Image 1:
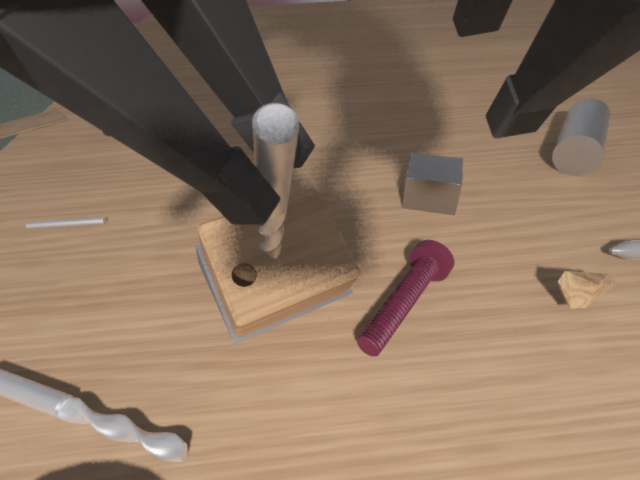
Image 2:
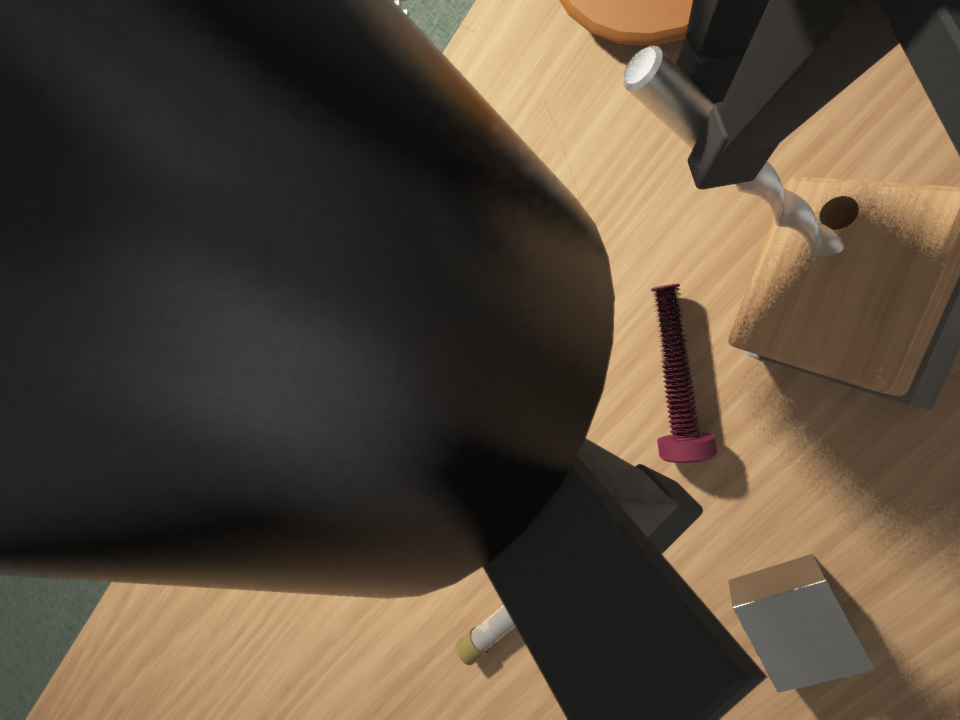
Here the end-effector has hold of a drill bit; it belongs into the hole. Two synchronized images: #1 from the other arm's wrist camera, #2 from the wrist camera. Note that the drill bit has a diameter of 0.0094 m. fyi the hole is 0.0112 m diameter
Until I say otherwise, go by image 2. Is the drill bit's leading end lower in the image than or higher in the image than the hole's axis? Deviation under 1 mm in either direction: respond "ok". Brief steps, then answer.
Leading end at [828, 249], hole at [838, 213]
Gap along the axis ≈ 8.0 mm
Pushed straight in, it lands at [835, 255]
Its miss has a component of 40.7 px toward the bottom of the picture
Scale that way ≈ 2.91 px/mm
Offset = 40.7 / 2.91 = 14.0 mm
Answer: Lower

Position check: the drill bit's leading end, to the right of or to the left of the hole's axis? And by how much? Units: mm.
Left, 2.0 mm

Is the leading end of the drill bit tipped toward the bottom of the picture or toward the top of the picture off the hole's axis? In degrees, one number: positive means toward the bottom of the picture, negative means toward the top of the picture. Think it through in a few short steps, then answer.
Leading end at [828, 249]
50 mm back along its center line: [757, 180]
If it were straight, that would be at [768, 205]
The difference has a component of 28.7 px toward the top of the picture
At about 3.63 px/mm, that's 28.7 / 3.63 = 7.9 mm
Its tail end leans asin(7.9 / 50) = 9° that way, so its leading end points toward the bottom of the picture
Answer: 9
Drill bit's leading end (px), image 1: [270, 250]
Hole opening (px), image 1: [244, 274]
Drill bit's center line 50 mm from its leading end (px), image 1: [272, 212]
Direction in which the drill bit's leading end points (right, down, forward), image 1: [-0.13, 0.27, 0.95]
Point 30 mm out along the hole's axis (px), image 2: [808, 185]
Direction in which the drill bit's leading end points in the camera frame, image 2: [0.76, 0.24, 0.60]
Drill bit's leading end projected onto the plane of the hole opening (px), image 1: [268, 256]

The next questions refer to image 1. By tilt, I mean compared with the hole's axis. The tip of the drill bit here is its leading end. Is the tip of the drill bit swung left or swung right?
It's swung right.

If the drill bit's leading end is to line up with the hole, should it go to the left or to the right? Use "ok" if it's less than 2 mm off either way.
Left

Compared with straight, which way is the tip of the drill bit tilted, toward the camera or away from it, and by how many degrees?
Away from the camera, 9°
